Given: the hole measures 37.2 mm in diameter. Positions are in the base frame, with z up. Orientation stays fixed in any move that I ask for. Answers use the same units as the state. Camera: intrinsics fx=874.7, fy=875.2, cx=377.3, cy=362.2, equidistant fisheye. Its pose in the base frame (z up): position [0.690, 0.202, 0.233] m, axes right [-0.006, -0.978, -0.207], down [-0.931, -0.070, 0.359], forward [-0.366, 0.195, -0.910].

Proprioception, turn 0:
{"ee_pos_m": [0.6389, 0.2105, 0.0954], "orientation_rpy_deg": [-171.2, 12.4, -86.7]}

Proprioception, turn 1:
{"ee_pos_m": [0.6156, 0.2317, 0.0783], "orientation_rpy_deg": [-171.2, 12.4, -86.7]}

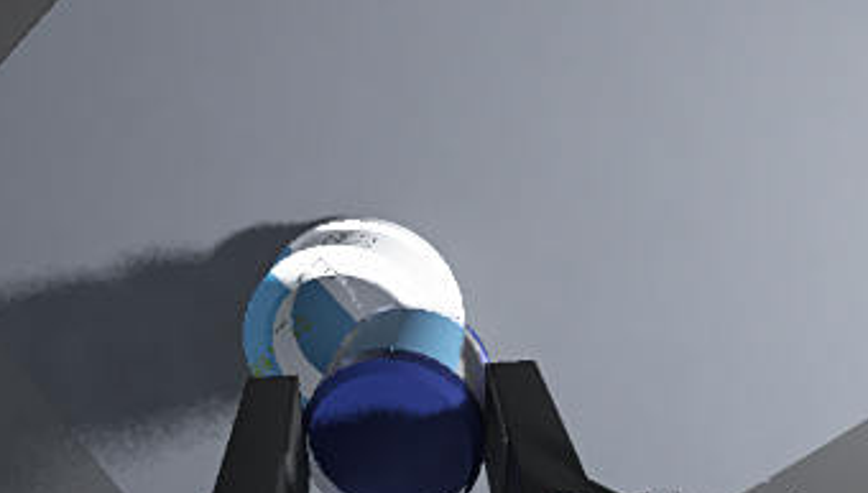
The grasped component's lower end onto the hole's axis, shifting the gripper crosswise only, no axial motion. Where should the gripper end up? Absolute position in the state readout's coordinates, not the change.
[0.6139, 0.2537, 0.0783]

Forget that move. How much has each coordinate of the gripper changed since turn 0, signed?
[-0.0233, 0.0212, -0.0171]
